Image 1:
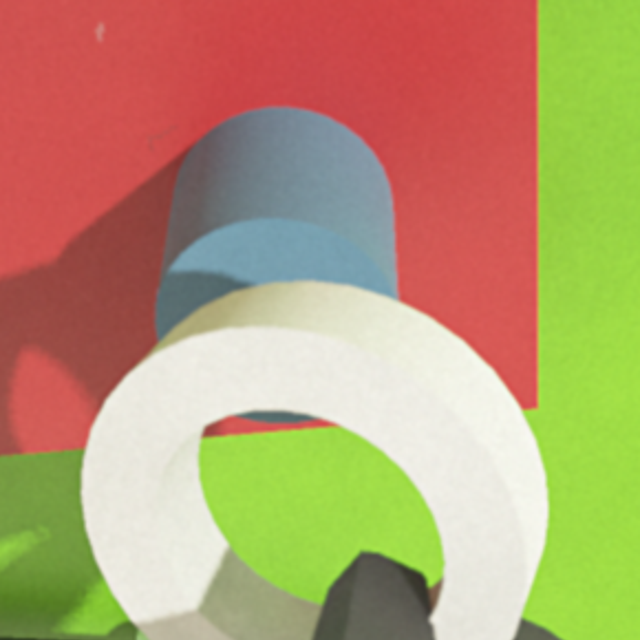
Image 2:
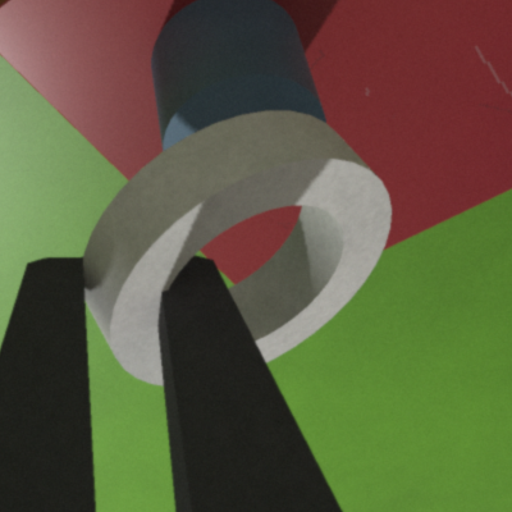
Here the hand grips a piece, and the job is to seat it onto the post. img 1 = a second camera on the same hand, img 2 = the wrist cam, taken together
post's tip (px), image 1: [277, 328]
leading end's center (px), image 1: [331, 491]
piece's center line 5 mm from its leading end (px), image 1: [311, 524]
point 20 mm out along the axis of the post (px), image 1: [269, 489]
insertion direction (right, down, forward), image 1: [-0.01, -0.75, 0.66]
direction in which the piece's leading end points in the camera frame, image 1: [0.28, -0.58, 0.77]
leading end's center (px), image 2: [217, 233]
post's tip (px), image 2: [244, 142]
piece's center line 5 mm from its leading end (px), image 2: [238, 263]
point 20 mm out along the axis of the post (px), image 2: [270, 257]
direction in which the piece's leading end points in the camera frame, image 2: [-0.36, -0.70, 0.62]
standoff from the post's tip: 17 mm
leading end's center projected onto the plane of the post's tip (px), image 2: [200, 140]
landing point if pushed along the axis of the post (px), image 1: [331, 361]
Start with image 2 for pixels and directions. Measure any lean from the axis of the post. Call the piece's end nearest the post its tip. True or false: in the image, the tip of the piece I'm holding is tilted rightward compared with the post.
False
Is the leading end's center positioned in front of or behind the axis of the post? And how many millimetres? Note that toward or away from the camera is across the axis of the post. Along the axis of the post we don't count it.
2 mm in front
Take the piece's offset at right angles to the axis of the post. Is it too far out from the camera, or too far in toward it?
Too far in toward the camera, 2 mm.
